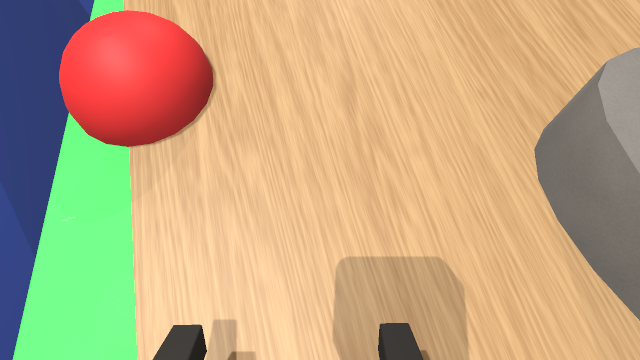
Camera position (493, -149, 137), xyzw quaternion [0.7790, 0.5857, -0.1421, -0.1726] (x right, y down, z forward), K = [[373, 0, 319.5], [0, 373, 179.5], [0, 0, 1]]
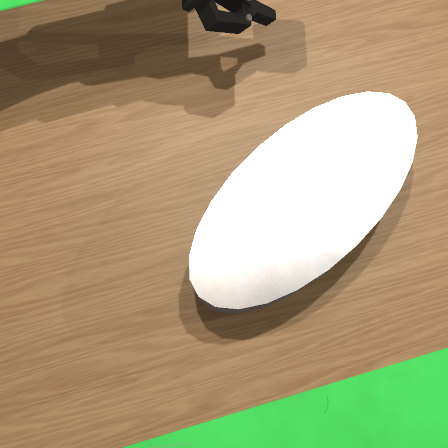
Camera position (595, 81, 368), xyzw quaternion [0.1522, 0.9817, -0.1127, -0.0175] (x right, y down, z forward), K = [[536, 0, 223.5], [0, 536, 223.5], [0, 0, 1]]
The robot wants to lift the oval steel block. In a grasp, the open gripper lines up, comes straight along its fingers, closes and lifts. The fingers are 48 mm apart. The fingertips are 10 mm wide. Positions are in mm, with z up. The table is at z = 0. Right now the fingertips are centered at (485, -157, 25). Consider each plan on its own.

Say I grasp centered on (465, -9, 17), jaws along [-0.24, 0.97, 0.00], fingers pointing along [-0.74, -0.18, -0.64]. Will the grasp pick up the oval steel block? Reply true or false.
false

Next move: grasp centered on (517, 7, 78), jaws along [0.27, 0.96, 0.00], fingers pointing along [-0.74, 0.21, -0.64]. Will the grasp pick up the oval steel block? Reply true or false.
false
